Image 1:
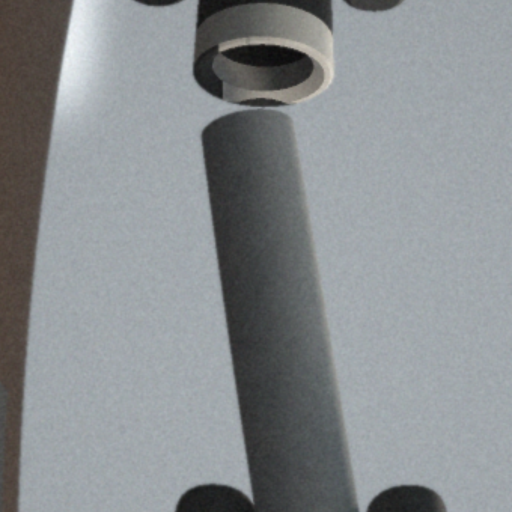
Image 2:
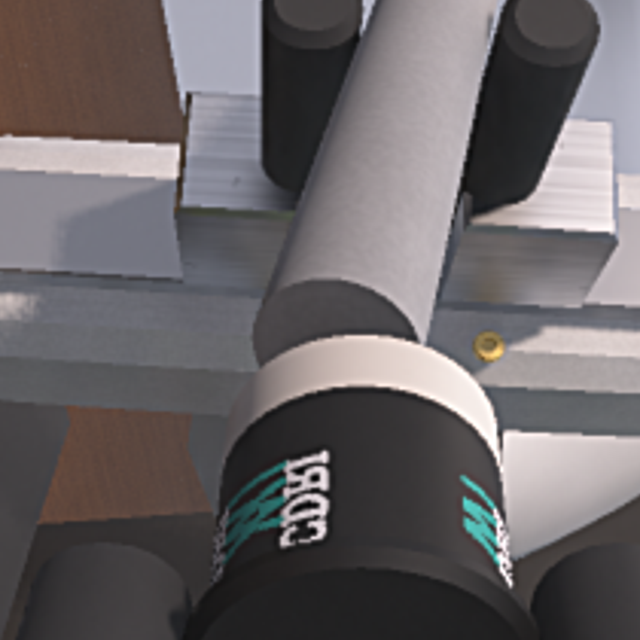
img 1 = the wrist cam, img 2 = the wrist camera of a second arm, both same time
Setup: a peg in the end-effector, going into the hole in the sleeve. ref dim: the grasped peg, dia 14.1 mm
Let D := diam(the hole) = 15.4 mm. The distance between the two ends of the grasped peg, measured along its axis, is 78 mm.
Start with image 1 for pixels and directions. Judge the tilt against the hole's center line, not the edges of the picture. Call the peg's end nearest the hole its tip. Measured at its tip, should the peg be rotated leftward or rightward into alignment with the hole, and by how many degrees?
Rightward, 9°
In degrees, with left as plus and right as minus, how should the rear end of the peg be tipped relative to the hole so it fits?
+9°
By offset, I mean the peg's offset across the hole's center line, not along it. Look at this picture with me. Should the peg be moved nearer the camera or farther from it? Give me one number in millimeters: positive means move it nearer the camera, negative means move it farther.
+2.6 mm
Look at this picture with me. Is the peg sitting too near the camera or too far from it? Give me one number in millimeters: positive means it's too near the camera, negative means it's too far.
-2.6 mm
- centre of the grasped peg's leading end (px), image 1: [247, 131]
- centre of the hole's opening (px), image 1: [262, 76]
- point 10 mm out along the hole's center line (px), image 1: [261, 135]
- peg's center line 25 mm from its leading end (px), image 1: [272, 290]
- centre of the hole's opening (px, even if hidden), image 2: [361, 438]
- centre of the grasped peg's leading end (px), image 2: [336, 349]
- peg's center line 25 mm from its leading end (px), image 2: [382, 189]
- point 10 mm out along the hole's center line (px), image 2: [361, 359]
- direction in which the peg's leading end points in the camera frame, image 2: [-0.16, 0.57, -0.80]
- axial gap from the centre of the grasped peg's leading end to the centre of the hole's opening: 8.1 mm
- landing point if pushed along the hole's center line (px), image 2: [334, 413]
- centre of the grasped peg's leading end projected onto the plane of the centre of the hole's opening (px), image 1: [249, 84]
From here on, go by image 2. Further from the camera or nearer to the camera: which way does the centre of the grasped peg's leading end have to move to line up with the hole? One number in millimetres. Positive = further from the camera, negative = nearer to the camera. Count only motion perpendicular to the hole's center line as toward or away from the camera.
+2.6
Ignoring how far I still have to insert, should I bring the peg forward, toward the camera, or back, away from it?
I should bring it back.
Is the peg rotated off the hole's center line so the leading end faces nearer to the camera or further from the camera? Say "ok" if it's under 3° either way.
ok
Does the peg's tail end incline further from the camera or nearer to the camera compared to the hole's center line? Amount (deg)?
0°
